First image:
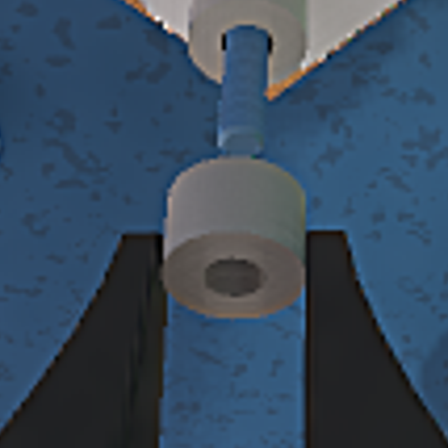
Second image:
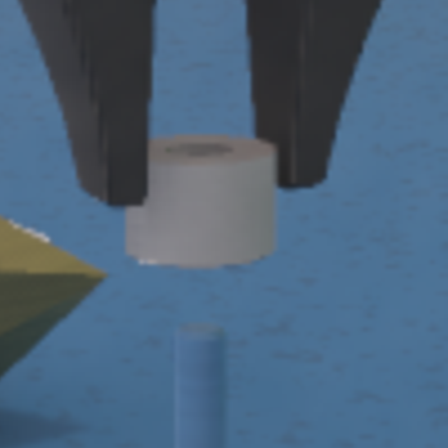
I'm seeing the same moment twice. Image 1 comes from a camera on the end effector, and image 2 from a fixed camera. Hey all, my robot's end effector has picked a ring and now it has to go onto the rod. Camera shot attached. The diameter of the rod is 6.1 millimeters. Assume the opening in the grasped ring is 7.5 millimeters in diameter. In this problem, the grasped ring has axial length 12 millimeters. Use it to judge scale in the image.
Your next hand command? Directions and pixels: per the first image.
It's lined up and straight, so push it straight on.
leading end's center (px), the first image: (237, 202)
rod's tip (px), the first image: (241, 145)
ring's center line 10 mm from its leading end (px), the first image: (234, 265)
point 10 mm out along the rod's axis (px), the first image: (237, 204)
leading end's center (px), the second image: (199, 250)
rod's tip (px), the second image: (199, 327)
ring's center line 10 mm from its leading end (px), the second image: (199, 164)
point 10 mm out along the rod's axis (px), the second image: (199, 243)
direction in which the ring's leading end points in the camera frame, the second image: [0.02, 0.96, 0.27]
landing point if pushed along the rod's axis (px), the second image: (200, 328)
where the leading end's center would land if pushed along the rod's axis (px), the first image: (240, 148)
